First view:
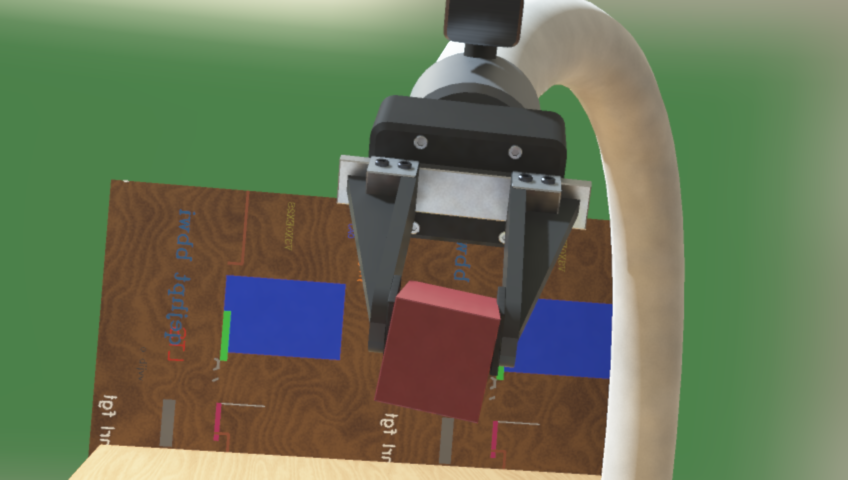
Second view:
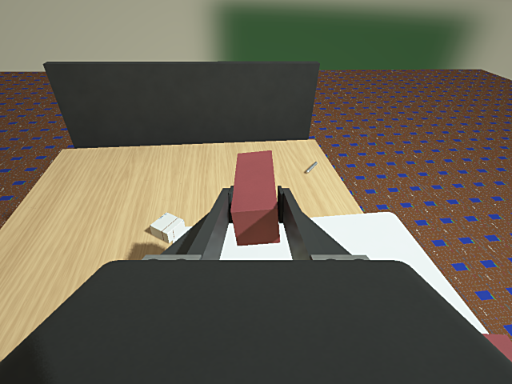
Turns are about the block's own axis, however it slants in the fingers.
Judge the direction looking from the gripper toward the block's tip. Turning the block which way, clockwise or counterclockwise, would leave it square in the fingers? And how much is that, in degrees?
Clockwise, 6°

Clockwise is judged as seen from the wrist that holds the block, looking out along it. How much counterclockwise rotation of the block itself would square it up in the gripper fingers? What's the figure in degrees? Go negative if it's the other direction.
-6
